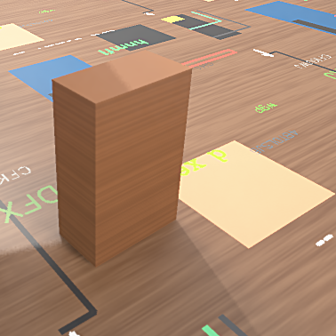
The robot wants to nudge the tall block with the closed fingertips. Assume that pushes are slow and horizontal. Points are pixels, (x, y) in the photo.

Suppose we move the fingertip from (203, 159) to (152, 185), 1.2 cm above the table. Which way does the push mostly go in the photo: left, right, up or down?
left

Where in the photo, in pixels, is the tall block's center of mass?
(120, 157)

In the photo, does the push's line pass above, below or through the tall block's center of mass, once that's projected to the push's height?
Through it

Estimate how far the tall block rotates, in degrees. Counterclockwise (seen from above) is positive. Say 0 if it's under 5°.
0
